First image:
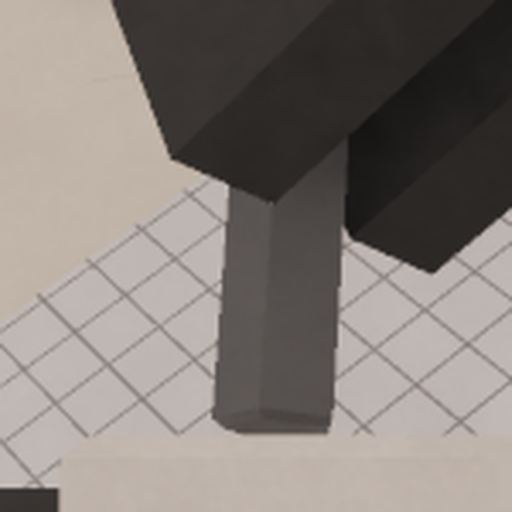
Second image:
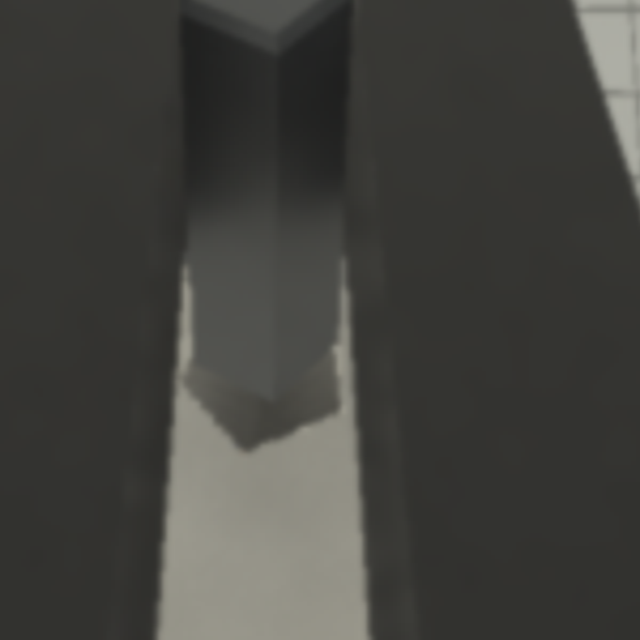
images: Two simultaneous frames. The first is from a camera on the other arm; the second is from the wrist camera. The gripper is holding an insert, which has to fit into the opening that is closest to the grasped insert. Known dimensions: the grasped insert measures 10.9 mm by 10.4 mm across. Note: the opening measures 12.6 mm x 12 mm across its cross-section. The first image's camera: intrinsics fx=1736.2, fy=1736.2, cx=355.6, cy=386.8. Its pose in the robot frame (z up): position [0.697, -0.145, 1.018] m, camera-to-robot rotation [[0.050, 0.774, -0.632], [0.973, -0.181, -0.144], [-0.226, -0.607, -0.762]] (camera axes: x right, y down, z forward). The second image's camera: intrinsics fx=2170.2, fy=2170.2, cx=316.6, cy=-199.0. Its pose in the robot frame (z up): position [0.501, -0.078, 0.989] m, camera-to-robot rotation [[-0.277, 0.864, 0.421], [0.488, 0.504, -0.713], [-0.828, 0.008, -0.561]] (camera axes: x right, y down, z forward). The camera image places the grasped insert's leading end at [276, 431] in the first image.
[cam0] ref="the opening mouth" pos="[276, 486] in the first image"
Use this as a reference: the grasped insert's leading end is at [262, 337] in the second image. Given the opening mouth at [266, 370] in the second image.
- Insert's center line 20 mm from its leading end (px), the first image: [290, 214]
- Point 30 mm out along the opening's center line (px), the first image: [278, 150]
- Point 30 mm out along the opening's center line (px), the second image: [216, 158]
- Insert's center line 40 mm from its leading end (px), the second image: [263, 7]
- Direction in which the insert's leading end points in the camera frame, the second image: [-0.02, 0.68, 0.73]
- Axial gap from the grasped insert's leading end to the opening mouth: 4.9 mm
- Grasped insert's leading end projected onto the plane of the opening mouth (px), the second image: [269, 367]
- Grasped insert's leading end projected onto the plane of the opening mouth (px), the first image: [276, 487]

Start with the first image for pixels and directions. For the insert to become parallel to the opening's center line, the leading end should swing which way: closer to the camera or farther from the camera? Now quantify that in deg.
Farther, 6°

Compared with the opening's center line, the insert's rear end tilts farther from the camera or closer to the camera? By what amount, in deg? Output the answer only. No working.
Farther, 6°

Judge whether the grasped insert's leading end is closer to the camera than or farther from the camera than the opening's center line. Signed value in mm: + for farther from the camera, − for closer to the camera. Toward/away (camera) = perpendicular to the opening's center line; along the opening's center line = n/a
+0.3

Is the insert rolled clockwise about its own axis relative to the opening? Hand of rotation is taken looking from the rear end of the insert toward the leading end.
No

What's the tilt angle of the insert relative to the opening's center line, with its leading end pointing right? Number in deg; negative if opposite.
-3

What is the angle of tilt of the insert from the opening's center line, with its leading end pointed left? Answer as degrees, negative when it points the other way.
+3
